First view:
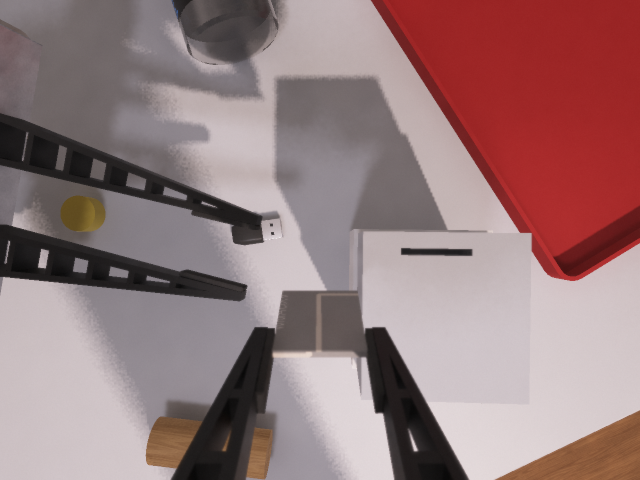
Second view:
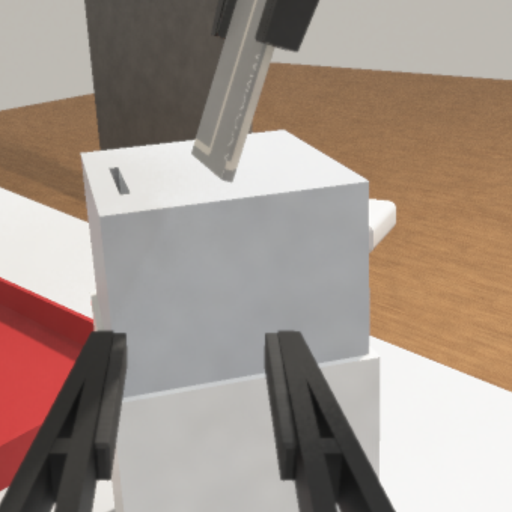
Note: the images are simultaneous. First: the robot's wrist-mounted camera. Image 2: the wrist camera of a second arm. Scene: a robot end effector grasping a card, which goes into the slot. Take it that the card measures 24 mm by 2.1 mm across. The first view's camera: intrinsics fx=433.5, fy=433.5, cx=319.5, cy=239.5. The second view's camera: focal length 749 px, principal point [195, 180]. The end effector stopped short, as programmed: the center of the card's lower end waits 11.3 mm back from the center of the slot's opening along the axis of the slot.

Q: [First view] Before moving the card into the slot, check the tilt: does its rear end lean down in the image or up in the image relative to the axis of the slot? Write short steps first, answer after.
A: Leading end at [320, 293]
30 mm back along its center line: [320, 349]
If it were straight, that would be at [314, 308]
The difference has a component of 43.5 px down in the image
At about 3.93 px/mm, that's 43.5 / 3.93 = 11.1 mm
Its rear end leans asin(11.1 / 30) = 22° that way, so its leading end points up in the image
=> down
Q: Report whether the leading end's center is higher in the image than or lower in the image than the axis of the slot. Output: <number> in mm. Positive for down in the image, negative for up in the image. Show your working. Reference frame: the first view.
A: Leading end at [320, 293], slot at [436, 252]
Gap along the axis ≈ 11.3 mm
Pushed straight in, it lands at [321, 289]
Its miss has a component of 37.4 px down in the image
Scale that way ≈ 2.9 px/mm
Offset = 37.4 / 2.9 = 12.9 mm
=> 12.9
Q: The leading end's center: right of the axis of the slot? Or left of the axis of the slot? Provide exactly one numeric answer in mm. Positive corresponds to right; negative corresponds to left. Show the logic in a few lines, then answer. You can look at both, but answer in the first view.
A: Leading end at [320, 293], slot at [436, 252]
Gap along the axis ≈ 11.3 mm
Pushed straight in, it lands at [321, 289]
Its miss has a component of 115.3 px left
Scale that way ≈ 2.92 px/mm
Offset = 115.3 / 2.92 = 39.5 mm
=> -39.5
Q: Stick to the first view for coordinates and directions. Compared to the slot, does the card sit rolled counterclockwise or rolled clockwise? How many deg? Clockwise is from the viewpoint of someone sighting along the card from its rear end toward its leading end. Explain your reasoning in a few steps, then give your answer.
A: Across its leading end, its midline runs from [282, 293] to [357, 293]
Matched to the slot, that would run from [282, 293] to [357, 293]
So it's rolled about 0°
=> 0 degrees
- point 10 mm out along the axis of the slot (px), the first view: [443, 253]
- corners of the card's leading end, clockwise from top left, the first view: [282, 290], [357, 290], [357, 296], [282, 296]
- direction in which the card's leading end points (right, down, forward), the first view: [0.00, -0.37, 0.93]
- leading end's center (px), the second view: [209, 167]
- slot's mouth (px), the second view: [119, 180]
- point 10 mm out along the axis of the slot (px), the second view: [114, 138]
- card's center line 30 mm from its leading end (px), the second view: [258, 8]
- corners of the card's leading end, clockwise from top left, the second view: [190, 154], [200, 157], [232, 183], [221, 180]
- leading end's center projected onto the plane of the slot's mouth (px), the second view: [213, 225]
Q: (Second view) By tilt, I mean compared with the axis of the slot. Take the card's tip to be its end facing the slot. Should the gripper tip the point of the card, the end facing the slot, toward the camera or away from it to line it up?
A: Away from it
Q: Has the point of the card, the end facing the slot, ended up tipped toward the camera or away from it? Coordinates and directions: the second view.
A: Toward the camera
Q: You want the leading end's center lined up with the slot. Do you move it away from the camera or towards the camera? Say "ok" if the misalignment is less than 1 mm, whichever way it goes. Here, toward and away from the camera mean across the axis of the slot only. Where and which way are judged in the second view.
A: away
